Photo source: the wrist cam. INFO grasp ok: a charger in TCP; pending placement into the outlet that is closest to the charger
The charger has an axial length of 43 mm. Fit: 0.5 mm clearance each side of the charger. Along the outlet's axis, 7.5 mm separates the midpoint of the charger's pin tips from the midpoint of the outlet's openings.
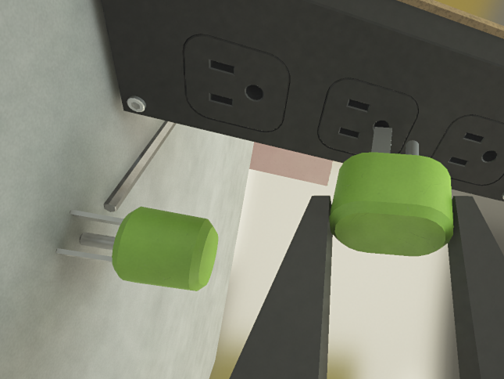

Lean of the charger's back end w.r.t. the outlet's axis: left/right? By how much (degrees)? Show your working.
Leading end at (396, 143)
30 mm back along its center line: (392, 203)
If it were straight, that would be at (401, 202)
The difference has a component of 9.3 px left
At about 3.12 px/mm, that's 9.3 / 3.12 = 3.0 mm
Its back end leans asin(3.0 / 30) = 6° that way, so its leading end points right
Final answer: 6° left
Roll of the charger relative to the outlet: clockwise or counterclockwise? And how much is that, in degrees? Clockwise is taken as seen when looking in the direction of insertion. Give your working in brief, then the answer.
Across its leading end, its midline runs from (374, 141) to (418, 145)
Matched to the outlet, that would run from (375, 136) to (417, 150)
So it's rolled about 17° counterclockwise
Final answer: 17° counterclockwise
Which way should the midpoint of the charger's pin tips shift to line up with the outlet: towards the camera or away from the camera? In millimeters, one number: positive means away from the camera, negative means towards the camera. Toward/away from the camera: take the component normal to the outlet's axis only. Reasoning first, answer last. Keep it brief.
Leading end at (396, 143), outlet at (366, 123)
Gap along the axis ≈ 7.5 mm
Pushed straight in, it lands at (395, 131)
Its miss has a component of 9.1 px away from the camera
Scale that way ≈ 2.2 px/mm
Offset = 9.1 / 2.2 = 4.1 mm
Final answer: -4.1
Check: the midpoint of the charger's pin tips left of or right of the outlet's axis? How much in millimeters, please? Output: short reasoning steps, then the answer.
Leading end at (396, 143), outlet at (366, 123)
Gap along the axis ≈ 7.5 mm
Pushed straight in, it lands at (395, 131)
Its miss has a component of 28.5 px right
Scale that way ≈ 2.63 px/mm
Offset = 28.5 / 2.63 = 10.8 mm
Final answer: 10.8 mm right
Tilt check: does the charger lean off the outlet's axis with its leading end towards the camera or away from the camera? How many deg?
1° towards
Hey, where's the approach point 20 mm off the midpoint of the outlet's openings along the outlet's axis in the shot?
(366, 158)
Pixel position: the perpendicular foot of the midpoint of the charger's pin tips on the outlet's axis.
(366, 135)
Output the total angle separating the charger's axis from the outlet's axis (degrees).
6
